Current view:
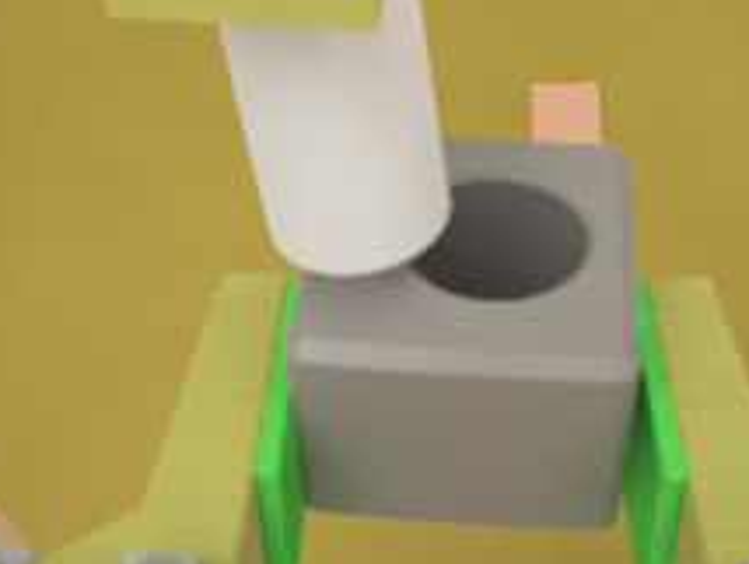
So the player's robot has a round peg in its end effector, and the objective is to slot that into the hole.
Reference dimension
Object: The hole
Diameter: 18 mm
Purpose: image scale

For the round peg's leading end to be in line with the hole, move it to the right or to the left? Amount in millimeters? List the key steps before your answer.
Tip at (360, 221), hole at (495, 232)
Gap along the axis ≈ 1.4 mm
Pushed straight in, it lands at (361, 232)
Its miss has a component of 134.3 px to the left
Scale that way ≈ 10.41 px/mm
Offset = 134.3 / 10.41 = 12.9 mm
Answer: Right, 12.9 mm
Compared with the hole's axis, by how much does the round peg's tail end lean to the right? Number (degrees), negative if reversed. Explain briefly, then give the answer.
Tip at (360, 221)
20 mm back along its center line: (325, 44)
If it were straight, that would be at (351, 44)
The difference has a component of 26.9 px to the left
At about 11.48 px/mm, that's 26.9 / 11.48 = 2.3 mm
Its tail end leans asin(2.3 / 20) = 7° that way, so its tip points to the right
Answer: -7
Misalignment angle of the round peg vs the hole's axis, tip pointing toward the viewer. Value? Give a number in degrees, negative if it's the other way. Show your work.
Tip at (360, 221)
20 mm back along its center line: (325, 44)
If it were straight, that would be at (351, 44)
The difference has a component of 1.8 px away from the viewer
At about 6.21 px/mm, that's 1.8 / 6.21 = 0.3 mm
Its tail end leans asin(0.3 / 20) = 1° that way, so its tip points toward the viewer
Answer: +1
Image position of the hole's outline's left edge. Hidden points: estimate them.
(402, 233)
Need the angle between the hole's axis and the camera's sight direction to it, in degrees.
49°
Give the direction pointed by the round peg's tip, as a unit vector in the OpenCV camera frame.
[0.10, 0.87, 0.48]
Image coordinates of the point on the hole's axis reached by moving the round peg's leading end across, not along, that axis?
(496, 221)
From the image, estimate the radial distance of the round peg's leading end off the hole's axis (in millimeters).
12.9 mm
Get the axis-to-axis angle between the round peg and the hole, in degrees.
7°
